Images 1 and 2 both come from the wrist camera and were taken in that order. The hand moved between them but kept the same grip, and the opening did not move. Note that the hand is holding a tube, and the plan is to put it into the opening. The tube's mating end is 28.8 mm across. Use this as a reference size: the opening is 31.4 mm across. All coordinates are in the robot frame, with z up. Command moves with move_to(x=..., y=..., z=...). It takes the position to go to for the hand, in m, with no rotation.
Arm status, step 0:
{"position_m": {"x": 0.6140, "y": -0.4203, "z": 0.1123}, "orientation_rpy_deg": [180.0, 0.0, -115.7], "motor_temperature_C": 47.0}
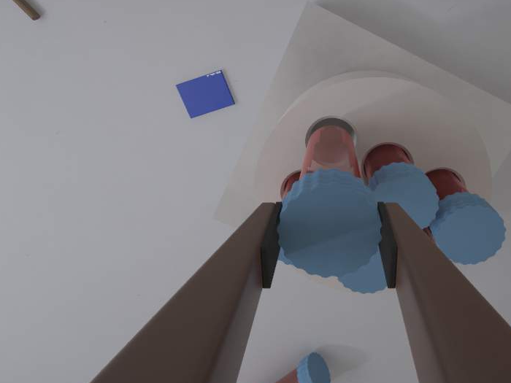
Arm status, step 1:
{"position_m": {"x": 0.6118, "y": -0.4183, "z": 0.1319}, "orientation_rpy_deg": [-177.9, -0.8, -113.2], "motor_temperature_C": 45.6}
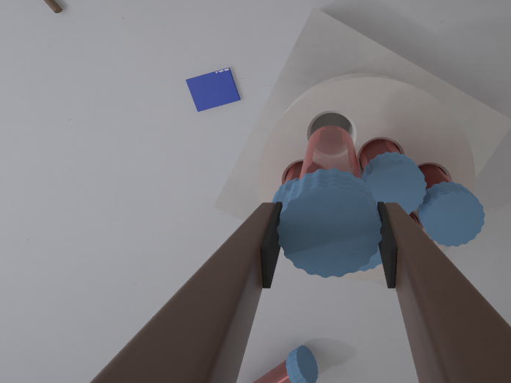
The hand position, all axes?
{"x": 0.6118, "y": -0.4183, "z": 0.1319}
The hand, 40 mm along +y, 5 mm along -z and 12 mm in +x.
move_to(x=0.6238, y=-0.3783, z=0.1269)
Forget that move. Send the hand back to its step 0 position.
move_to(x=0.6140, y=-0.4203, z=0.1123)
